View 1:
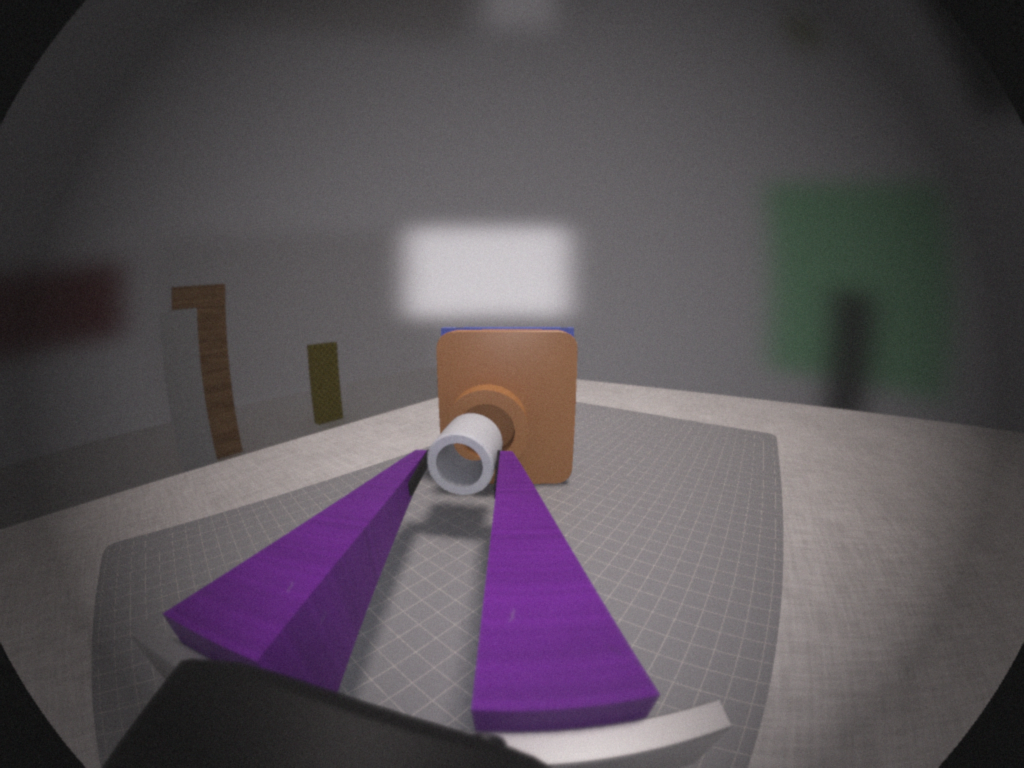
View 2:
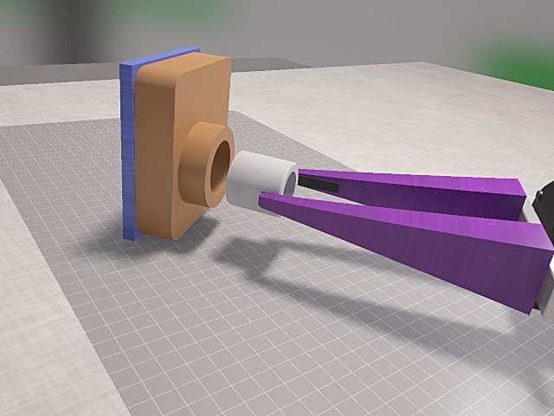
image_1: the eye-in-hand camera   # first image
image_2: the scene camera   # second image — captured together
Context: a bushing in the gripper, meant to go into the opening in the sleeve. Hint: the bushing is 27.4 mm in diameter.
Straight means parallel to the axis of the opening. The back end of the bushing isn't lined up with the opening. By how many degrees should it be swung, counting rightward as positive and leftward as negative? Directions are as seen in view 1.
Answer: +6°
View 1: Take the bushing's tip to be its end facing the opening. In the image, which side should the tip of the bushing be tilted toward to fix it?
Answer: Left
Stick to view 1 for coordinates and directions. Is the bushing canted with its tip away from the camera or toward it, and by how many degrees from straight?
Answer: Tip toward the camera, 2°
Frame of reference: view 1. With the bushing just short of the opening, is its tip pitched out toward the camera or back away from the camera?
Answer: Out toward the camera
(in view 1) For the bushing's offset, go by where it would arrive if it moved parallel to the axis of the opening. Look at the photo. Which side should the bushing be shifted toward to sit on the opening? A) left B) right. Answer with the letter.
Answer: B
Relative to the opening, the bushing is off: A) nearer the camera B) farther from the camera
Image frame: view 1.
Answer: B
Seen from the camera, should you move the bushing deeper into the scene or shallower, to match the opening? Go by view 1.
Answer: Shallower
